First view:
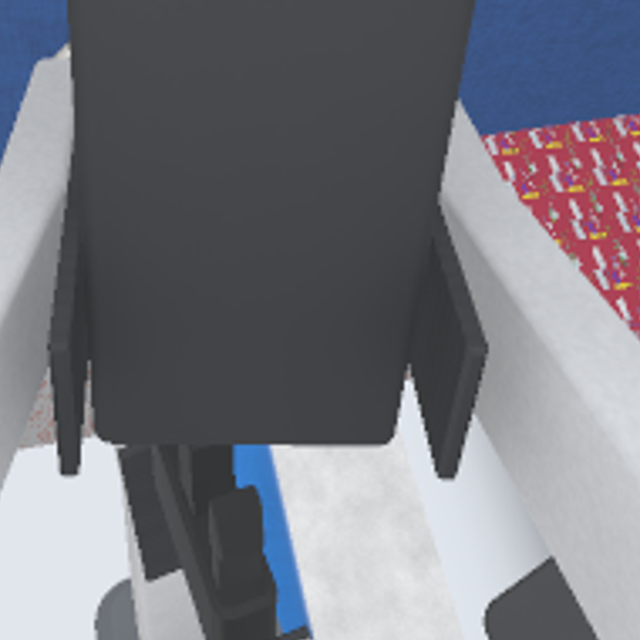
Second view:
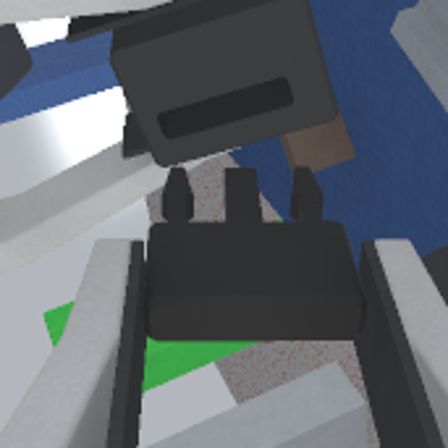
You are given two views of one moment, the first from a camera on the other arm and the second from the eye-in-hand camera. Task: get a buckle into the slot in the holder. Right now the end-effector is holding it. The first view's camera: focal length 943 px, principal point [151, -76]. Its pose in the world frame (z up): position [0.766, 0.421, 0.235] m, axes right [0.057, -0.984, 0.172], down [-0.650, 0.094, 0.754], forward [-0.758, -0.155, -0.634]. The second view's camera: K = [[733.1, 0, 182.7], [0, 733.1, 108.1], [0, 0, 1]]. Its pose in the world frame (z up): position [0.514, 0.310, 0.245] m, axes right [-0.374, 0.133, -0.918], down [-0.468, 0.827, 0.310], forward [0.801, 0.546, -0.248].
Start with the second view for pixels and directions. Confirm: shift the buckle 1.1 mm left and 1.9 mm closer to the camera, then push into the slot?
Not yet. That move goes the wrong way. Swing the buckle's rear end 2.6 degrees farther from the camera, pivoting on its leading end. Turn it 18.3 degrees counterclockwise, as seen from its rear end. Shift the buckle 1.1 mm left and 1.9 mm farther from the camera. Then slide it straight in.
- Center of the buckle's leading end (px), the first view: [204, 423]
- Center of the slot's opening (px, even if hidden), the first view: [196, 297]
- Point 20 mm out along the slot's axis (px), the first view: [194, 396]
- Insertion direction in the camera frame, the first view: [-0.01, -0.88, -0.48]
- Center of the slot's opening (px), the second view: [224, 109]
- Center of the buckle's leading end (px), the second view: [239, 180]
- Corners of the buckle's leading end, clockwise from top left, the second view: [169, 166], [309, 165], [307, 194], [170, 195]
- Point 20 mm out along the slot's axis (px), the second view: [231, 163]
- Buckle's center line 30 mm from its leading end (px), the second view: [251, 294]
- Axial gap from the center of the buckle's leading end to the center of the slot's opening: 28.1 mm
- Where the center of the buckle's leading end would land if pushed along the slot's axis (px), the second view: [229, 101]
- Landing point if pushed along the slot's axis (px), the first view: [208, 288]
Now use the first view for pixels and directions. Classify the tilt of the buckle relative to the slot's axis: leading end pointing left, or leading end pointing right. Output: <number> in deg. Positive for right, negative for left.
-2.7
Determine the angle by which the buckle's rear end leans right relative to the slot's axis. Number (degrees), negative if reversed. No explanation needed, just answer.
2.7
